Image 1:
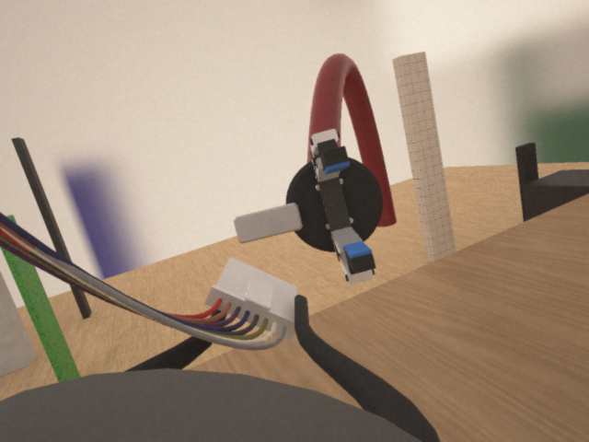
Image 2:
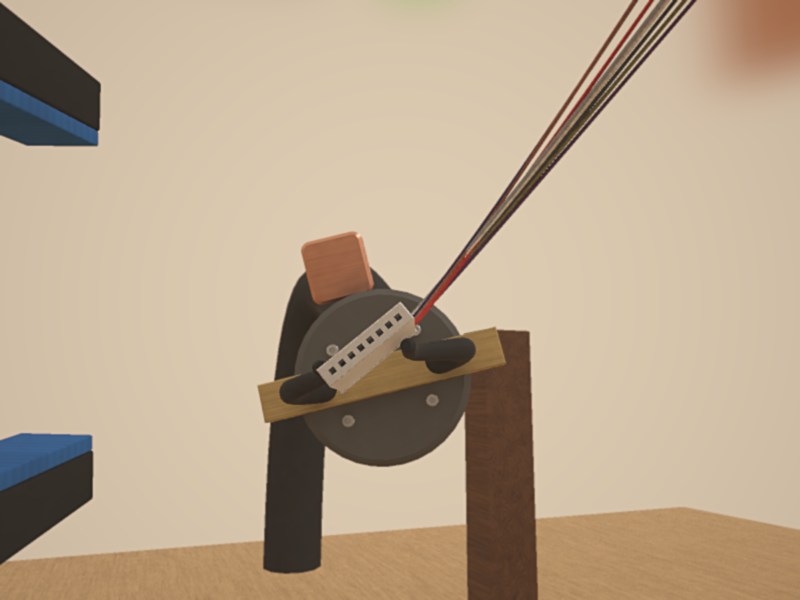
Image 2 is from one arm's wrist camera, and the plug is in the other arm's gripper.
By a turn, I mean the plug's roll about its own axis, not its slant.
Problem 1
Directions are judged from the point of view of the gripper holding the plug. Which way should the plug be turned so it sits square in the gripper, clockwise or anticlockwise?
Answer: Anticlockwise
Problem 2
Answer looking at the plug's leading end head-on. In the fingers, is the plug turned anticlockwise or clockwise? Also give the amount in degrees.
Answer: Anticlockwise, 26°
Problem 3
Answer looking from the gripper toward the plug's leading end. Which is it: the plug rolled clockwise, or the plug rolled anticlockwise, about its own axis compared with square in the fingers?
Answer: Clockwise
